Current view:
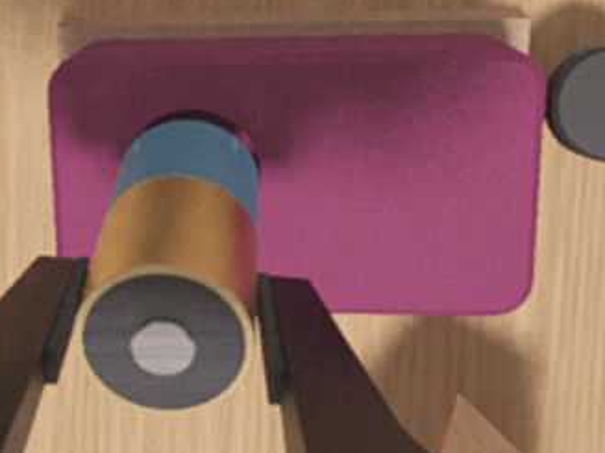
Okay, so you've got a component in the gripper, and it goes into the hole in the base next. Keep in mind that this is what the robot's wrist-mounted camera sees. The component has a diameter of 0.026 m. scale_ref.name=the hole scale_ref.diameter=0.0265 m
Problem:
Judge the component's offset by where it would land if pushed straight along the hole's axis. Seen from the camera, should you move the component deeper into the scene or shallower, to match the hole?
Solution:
Deeper

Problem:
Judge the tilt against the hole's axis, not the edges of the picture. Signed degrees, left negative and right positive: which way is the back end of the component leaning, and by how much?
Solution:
+3.3°

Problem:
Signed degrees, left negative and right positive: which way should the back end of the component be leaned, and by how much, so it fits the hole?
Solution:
-3.3°

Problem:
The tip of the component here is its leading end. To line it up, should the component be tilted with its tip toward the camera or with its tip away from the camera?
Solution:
Tilt it 11.4° with its tip away from the camera.

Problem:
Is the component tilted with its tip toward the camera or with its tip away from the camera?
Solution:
It's tilted 11.4° with its tip toward the camera.
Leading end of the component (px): (188, 184)
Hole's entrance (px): (192, 175)
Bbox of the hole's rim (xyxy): [125, 109, 260, 240]
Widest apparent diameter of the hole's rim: 136 px
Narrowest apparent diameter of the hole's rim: 130 px
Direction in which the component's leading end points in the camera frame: [0.10, -0.43, 0.90]
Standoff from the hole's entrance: 9.9 mm
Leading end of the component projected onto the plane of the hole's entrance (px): (192, 171)
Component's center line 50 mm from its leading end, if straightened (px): (161, 278)
